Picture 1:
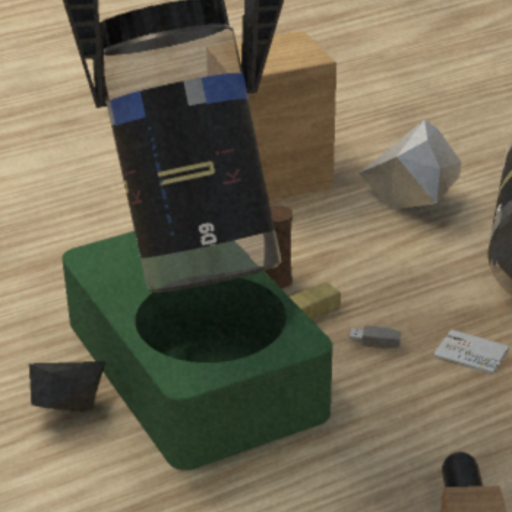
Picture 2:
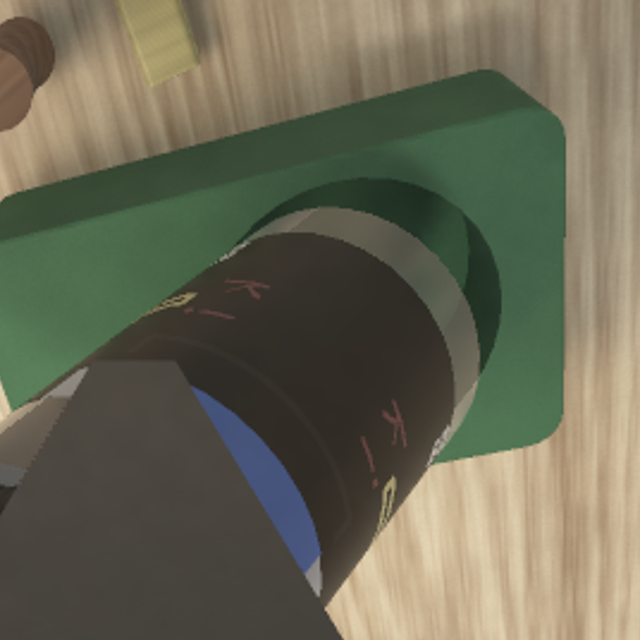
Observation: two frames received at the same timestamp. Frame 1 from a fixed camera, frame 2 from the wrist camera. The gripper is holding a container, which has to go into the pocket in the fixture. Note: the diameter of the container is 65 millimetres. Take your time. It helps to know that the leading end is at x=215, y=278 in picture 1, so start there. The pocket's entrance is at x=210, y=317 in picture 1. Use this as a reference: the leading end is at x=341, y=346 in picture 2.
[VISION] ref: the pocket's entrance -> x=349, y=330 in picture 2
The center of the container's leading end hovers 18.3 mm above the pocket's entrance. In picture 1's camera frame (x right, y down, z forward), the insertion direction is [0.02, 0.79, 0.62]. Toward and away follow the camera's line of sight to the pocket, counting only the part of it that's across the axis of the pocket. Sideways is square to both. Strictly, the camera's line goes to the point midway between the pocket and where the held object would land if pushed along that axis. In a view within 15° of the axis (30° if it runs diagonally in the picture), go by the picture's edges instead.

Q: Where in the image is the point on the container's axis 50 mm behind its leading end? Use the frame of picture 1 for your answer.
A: x=193, y=174
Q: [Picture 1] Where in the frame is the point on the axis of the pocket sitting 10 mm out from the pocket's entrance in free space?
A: x=210, y=299
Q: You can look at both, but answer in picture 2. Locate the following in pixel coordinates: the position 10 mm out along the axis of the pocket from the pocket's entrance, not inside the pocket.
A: x=355, y=347
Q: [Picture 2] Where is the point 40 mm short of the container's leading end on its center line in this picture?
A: x=259, y=428
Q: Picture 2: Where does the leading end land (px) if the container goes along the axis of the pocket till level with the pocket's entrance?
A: x=332, y=315
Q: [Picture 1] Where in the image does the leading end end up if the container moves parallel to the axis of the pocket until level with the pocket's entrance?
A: x=216, y=310
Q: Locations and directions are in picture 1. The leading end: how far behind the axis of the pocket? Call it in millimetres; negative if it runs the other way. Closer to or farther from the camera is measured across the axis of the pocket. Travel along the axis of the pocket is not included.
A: 5.4
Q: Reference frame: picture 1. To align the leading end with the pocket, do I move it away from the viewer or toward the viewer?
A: toward
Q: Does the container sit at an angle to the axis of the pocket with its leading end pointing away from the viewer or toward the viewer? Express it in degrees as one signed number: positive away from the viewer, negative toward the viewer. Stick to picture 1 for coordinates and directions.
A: -30.0
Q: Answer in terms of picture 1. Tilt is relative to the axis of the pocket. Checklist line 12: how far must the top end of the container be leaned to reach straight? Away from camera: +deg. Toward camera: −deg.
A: -30.0°
